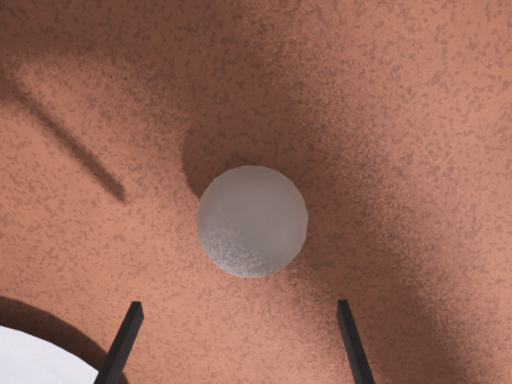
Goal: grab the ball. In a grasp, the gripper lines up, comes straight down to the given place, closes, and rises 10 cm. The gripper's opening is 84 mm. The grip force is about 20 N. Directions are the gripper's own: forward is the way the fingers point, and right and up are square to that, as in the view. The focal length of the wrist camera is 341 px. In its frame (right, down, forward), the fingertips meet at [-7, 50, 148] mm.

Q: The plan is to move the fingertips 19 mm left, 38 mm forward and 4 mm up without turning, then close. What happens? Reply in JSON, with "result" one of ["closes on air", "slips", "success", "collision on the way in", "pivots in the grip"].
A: {"result": "collision on the way in"}

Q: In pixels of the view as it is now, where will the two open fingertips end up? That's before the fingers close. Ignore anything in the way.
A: [128, 250] and [287, 249]
